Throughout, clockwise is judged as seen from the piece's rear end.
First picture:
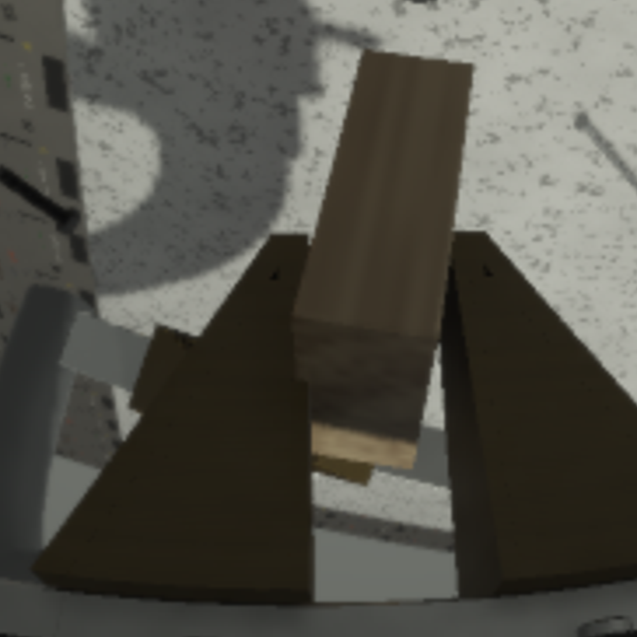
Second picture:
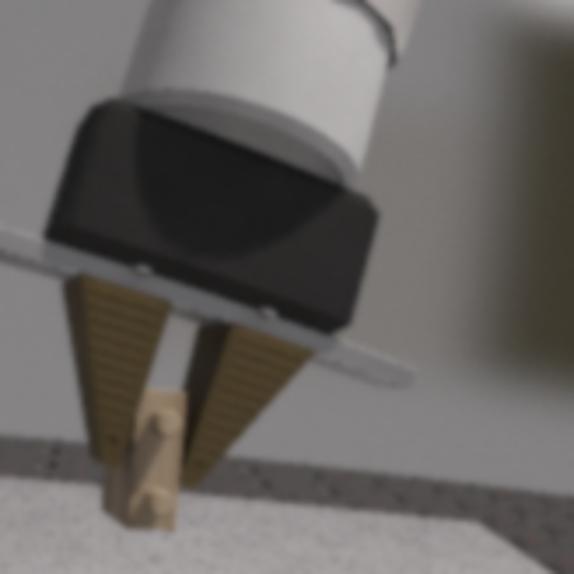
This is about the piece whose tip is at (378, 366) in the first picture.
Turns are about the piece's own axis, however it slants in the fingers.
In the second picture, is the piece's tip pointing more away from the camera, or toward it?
Toward
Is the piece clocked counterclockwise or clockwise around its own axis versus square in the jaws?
Clockwise
